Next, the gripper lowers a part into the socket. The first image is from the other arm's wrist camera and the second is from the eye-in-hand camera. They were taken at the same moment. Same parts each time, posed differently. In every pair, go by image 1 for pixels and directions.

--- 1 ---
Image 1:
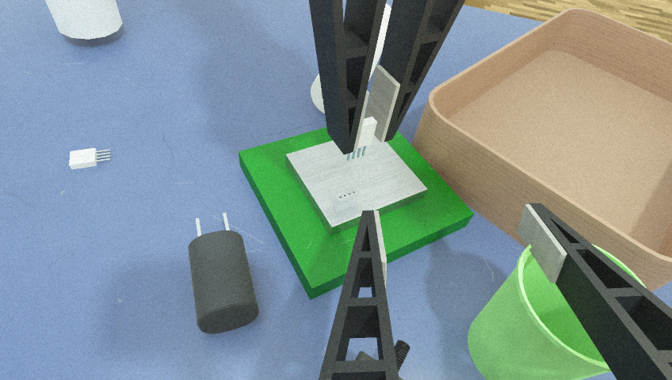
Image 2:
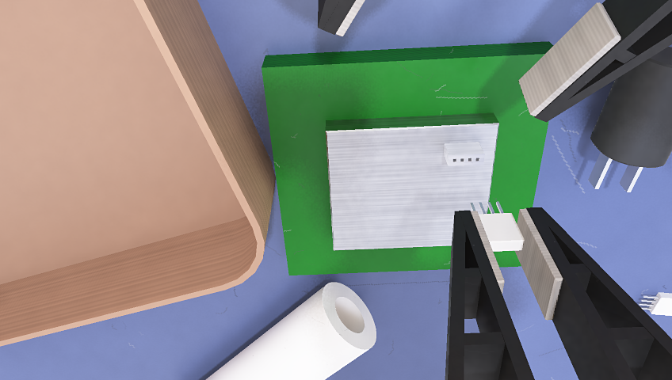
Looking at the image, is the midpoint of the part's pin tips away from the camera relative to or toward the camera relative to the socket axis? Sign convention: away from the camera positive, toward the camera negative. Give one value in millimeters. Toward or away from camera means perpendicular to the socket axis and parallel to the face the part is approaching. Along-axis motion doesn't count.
0

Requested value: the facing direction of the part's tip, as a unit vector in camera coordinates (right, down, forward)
[-0.11, 0.64, 0.76]

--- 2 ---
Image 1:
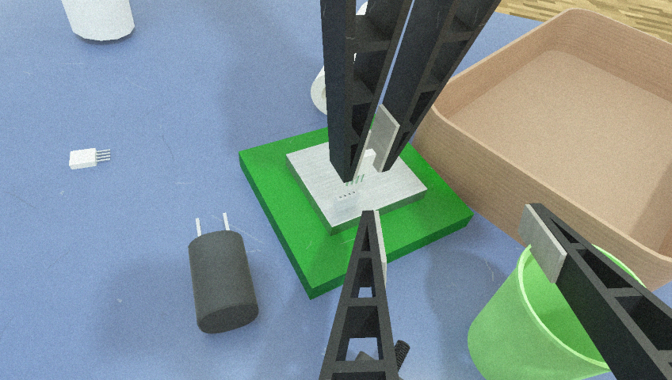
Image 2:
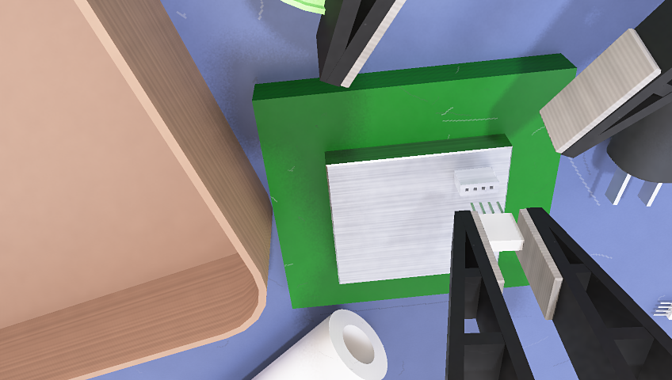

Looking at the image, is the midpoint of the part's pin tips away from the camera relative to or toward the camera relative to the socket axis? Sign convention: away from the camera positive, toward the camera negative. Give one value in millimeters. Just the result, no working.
0

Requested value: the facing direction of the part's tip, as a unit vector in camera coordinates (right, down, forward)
[-0.17, 0.63, 0.76]

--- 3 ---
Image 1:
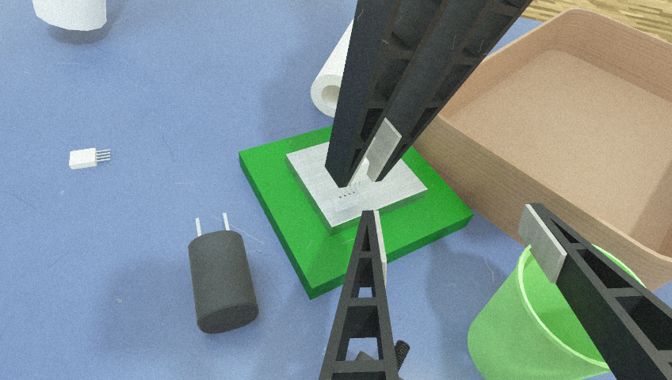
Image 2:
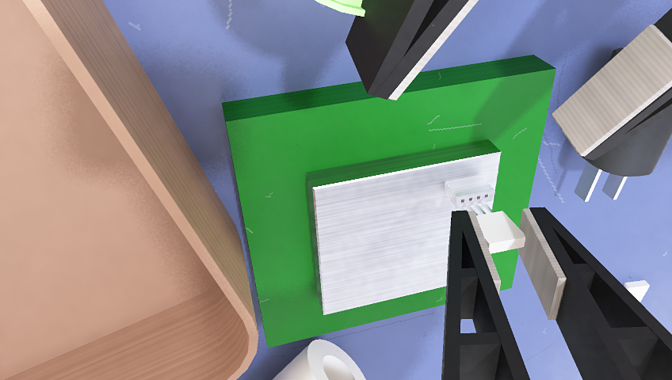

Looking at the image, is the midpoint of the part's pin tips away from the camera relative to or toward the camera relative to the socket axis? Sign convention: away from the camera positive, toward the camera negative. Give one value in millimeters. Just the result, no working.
+2

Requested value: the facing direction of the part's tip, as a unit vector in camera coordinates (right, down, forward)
[-0.10, 0.62, 0.78]

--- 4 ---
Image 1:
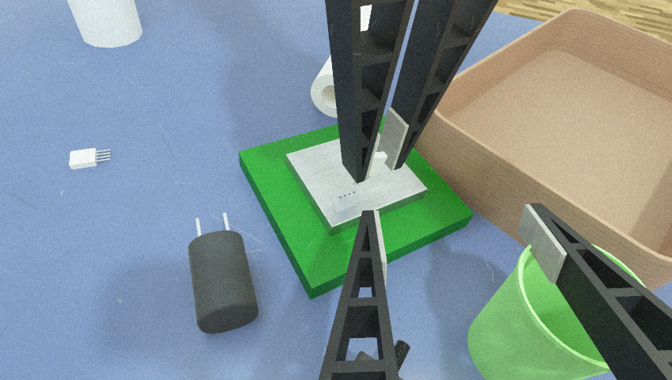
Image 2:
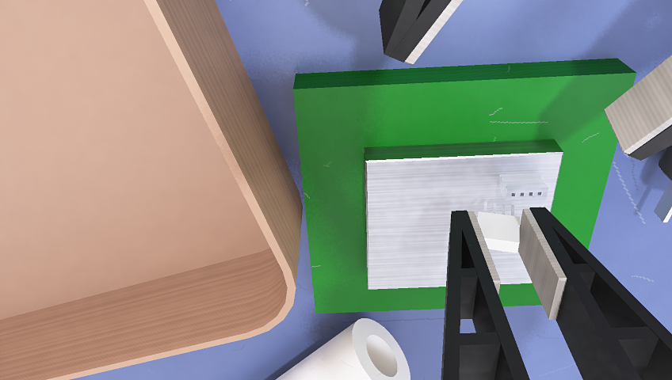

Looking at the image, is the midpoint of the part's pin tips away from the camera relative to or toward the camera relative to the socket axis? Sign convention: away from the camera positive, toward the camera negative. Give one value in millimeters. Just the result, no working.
+7

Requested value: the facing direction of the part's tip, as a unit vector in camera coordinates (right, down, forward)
[-0.38, 0.68, 0.63]

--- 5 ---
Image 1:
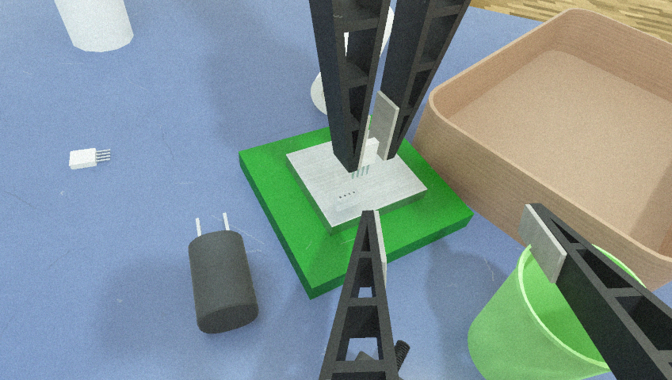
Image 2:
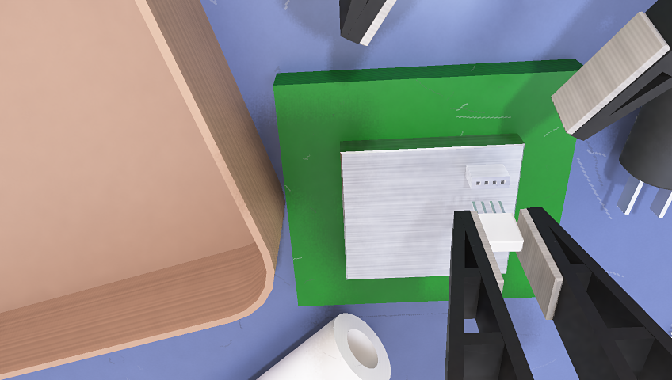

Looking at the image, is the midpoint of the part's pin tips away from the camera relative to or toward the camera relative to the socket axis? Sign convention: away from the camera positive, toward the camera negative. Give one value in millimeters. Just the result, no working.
+2

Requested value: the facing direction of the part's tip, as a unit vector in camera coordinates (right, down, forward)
[-0.11, 0.70, 0.70]
